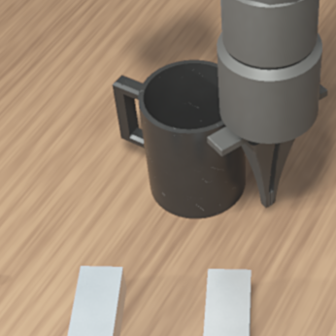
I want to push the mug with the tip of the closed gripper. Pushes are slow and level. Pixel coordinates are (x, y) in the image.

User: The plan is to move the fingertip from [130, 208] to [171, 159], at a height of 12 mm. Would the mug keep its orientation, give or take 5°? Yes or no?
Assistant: No
